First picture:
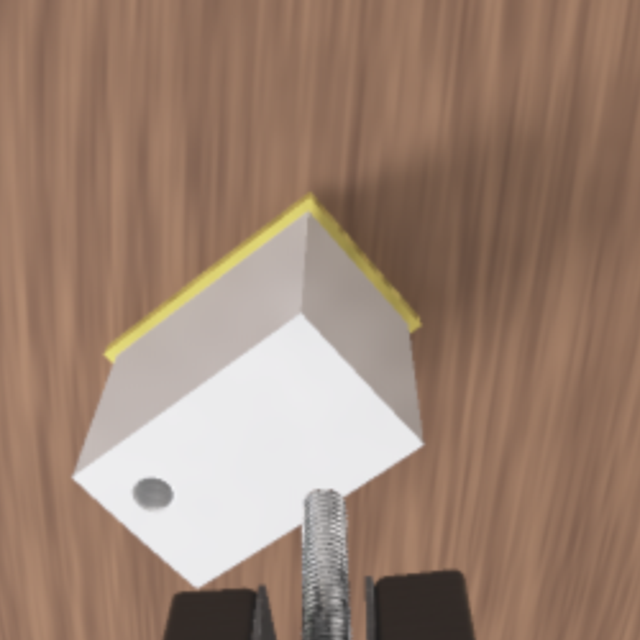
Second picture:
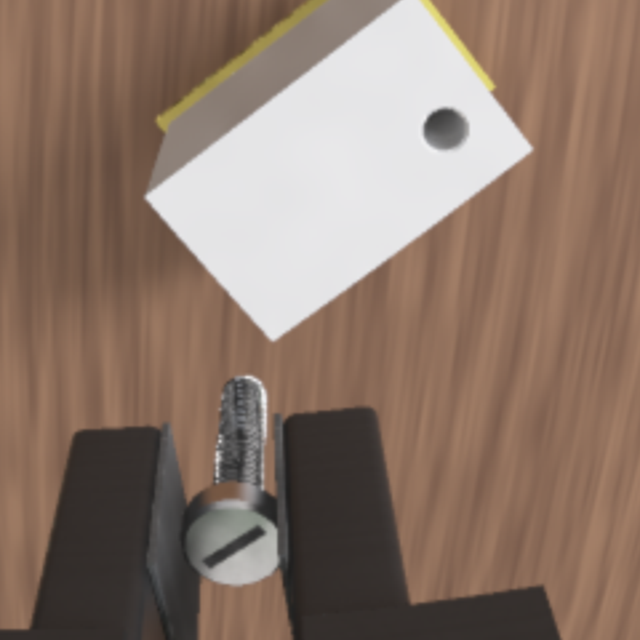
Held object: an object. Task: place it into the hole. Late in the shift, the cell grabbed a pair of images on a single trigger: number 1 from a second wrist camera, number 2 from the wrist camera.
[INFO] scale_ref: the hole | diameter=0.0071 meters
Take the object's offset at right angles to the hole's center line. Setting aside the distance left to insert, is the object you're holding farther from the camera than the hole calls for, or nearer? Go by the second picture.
Farther
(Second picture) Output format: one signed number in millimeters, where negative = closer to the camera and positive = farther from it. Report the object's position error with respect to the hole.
20.0
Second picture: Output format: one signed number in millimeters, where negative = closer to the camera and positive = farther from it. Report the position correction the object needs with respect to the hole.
-20.0
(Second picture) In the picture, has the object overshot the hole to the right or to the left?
It has overshot to the left.
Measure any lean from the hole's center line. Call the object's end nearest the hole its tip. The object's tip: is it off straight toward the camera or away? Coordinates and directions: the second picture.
Away, by 2°.
